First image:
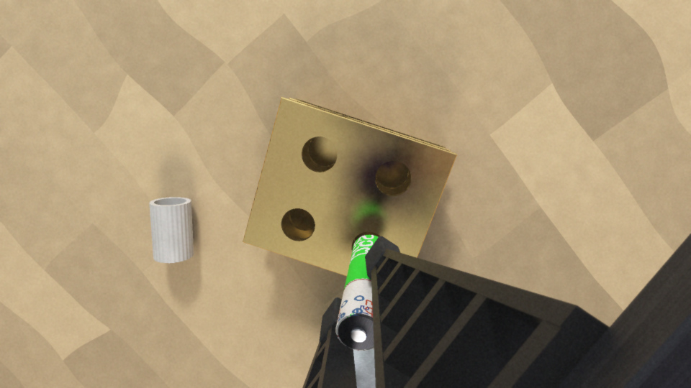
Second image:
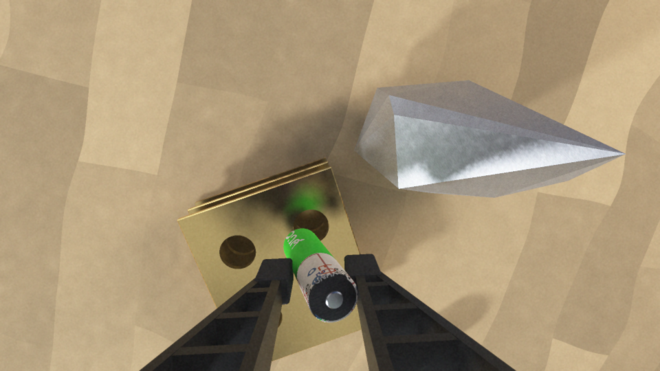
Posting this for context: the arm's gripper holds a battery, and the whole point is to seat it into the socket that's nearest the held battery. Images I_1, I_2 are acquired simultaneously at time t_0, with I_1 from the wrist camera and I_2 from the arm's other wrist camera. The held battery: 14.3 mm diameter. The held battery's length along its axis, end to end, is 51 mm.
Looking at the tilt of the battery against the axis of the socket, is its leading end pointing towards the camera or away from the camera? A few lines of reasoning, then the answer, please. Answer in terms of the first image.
If it were straight, the battery would be seen about 21° from end-on
It's seen about 30° from end-on
Its tail end leans 30 - 21 = 9° away from the camera, so its leading end points towards the camera
=> towards
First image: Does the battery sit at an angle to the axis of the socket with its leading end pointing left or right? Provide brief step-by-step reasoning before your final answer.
Leading end at (370, 249)
50 mm back along its center line: (358, 333)
If it were straight, that would be at (367, 309)
The difference has a component of 7.2 px left
At about 3.37 px/mm, that's 7.2 / 3.37 = 2.1 mm
Its tail end leans asin(2.1 / 50) = 2° that way, so its leading end points right
=> right
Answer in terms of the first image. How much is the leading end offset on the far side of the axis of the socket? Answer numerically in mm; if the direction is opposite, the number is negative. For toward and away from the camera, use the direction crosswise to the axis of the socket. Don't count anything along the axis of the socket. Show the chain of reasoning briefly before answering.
The first image: leading end at (370, 249), socket at (368, 248)
The second image: leading end at (300, 245), socket at (311, 226)
Let g be the gap along the axis, d the offset away from the first image's camera, and s the offset to the right in the first image
s ≈ 0.6 mm
In the first image it looks 0.5 mm out along the axis: 0.35 g + 0.94 d = 0.5
In the second image it looks 6.8 mm out along the axis: 0.31 g - 0.42 d - 0.85 s = 6.8
Solving: g = 16.2 mm, d = -5.5 mm
=> -5.5
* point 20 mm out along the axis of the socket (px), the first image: (367, 265)
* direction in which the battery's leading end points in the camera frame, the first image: [0.13, -0.38, 0.92]
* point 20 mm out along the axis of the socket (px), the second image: (313, 242)
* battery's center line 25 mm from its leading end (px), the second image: (314, 267)
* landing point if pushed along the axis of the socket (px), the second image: (300, 232)
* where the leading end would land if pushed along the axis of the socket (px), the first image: (370, 237)
